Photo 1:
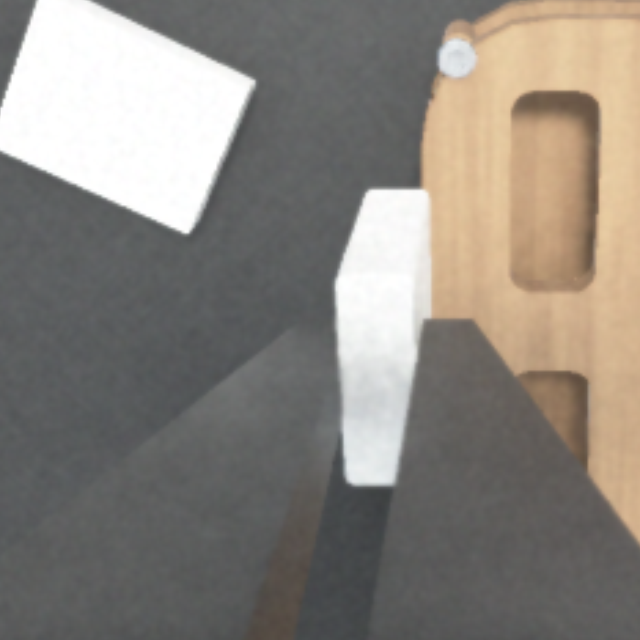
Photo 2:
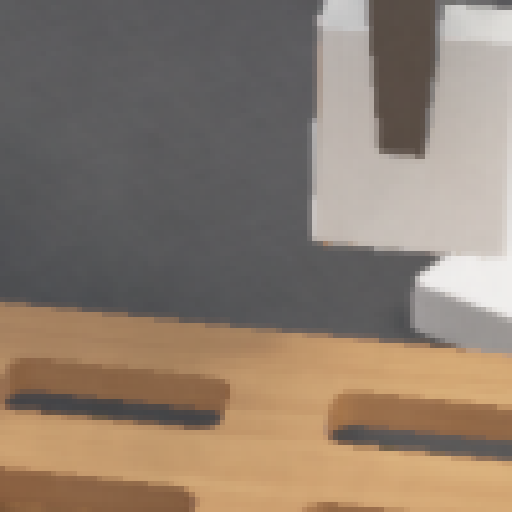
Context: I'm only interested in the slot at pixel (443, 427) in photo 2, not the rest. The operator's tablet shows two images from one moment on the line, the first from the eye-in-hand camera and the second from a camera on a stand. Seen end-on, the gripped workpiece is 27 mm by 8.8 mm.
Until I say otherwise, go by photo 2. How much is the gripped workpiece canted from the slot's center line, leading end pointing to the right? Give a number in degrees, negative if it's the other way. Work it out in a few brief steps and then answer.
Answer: Leading end at [413, 234]
10 mm back along its center line: [416, 171]
If it were straight, that would be at [416, 171]
The difference has a component of 0.0 px to the right
At about 7.42 px/mm, that's 0.0 / 7.42 = 0.0 mm
Its tail end leans asin(0.0 / 10) = 0° that way
Answer: 0
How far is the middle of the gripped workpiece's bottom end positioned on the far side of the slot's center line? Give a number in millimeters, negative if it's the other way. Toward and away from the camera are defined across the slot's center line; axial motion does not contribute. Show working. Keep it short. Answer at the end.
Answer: Photo 2: leading end at [413, 234], slot at [443, 427]
Photo 1: leading end at [399, 280], slot at [554, 195]
Let g be the gap along the axis, d the offset away from photo 2's camera, and s the offset to the right in photo 2
s ≈ -5.3 mm
In photo 2 it looks 26.1 mm out along the axis: 0.83 g + 0.55 d = 26.1
In photo 1 it looks -23.3 mm across the axis (right is positive): -1.0 d + 0.05 s = -23.3
Solving: g = 16.2 mm, d = 23.0 mm
Answer: 23.0
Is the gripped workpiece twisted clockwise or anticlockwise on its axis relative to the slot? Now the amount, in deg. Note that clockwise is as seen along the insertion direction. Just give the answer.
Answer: 0°
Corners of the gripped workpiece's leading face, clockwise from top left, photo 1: [364, 188], [429, 188], [432, 367], [372, 367]
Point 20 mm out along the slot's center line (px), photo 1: [560, 238]
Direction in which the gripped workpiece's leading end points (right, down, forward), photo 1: [-0.02, -0.40, 0.92]
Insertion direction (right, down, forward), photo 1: [-0.02, -0.40, 0.92]
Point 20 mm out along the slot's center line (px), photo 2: [449, 302]
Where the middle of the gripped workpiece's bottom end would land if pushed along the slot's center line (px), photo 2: [408, 333]
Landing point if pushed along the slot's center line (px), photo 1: [407, 243]
